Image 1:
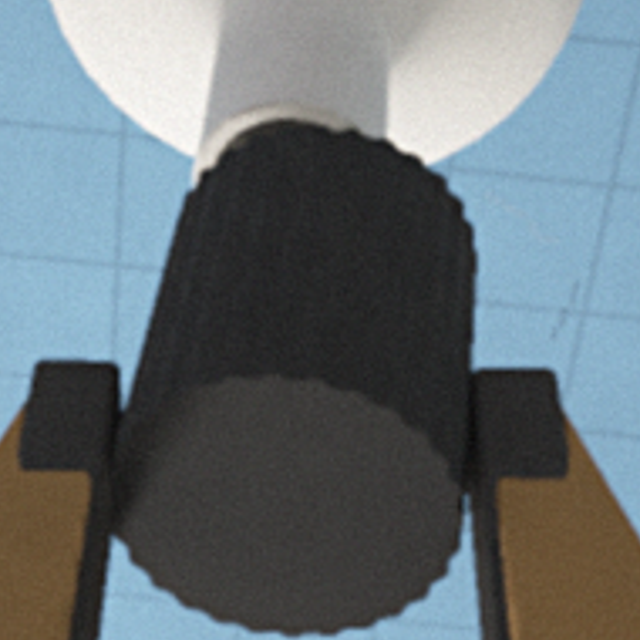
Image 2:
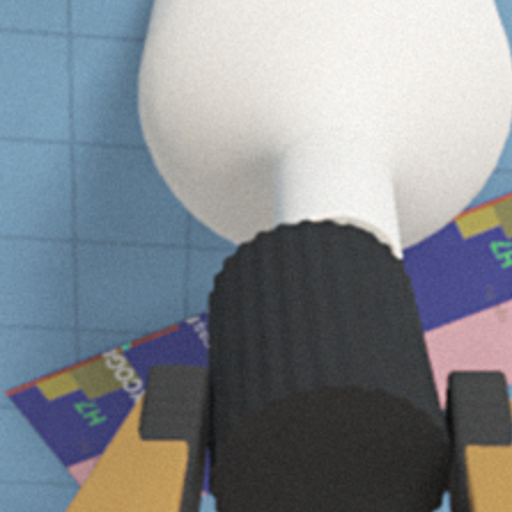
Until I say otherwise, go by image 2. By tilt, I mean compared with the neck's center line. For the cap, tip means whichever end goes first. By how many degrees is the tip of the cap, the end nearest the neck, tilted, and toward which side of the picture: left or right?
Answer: 3° to the left

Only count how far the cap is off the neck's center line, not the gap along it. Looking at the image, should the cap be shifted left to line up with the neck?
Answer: No

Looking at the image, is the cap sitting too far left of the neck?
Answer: Yes

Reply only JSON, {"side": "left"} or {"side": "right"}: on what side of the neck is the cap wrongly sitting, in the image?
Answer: {"side": "left"}

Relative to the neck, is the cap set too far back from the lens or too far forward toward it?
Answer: Too far forward toward the lens, 0.6 mm.

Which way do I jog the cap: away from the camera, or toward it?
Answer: away

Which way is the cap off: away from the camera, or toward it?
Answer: toward
